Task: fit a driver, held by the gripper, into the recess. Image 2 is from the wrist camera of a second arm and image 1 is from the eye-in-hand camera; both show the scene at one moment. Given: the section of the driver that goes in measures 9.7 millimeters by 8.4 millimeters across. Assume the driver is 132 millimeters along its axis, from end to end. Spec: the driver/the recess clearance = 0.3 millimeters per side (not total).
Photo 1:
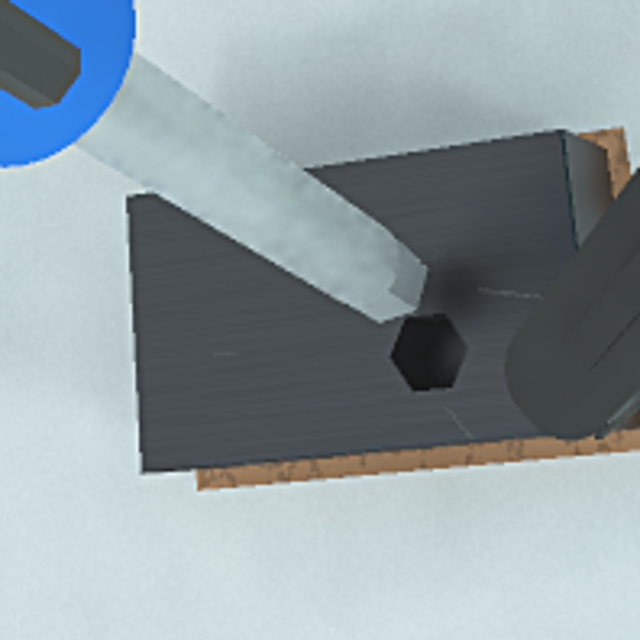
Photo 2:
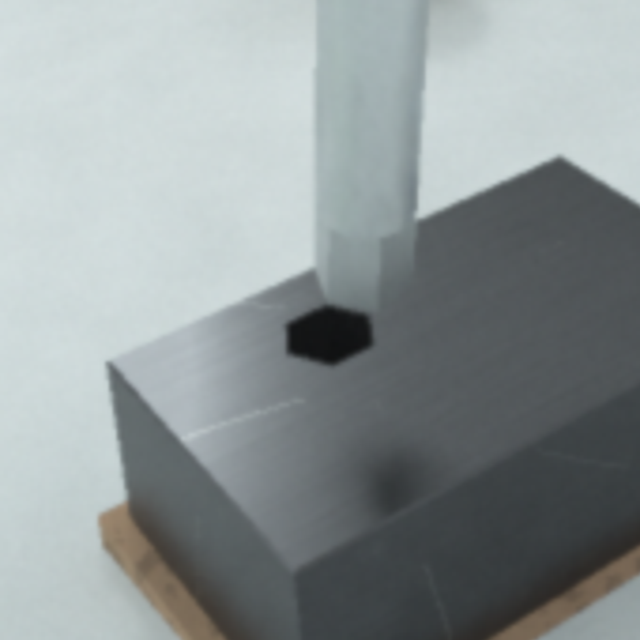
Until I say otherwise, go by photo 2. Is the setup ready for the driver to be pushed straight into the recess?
Not yet. Tilt the driver's back end 5° left and 9° farther from the camera, pivoting on its tip. Roll it 12° clockwise, as seen from its back end. Shift the driver 4 mm left and 7 mm farther from the camera. Then push it straight in.
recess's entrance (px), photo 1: [428, 352]
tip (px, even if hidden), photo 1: [392, 283]
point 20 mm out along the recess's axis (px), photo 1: [367, 348]
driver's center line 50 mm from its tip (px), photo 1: [204, 162]
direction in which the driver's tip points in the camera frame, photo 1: [0.39, 0.40, 0.83]
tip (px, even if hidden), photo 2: [362, 280]
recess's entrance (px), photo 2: [329, 334]
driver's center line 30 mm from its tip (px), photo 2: [371, 27]
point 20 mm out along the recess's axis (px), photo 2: [314, 167]
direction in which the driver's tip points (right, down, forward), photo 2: [-0.01, 0.85, 0.53]
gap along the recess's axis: 11 mm
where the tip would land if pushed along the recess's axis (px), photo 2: [369, 374]
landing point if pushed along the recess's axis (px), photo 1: [424, 288]
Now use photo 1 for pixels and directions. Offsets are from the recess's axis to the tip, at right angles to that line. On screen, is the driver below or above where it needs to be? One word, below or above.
above
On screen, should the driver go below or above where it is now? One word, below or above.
below
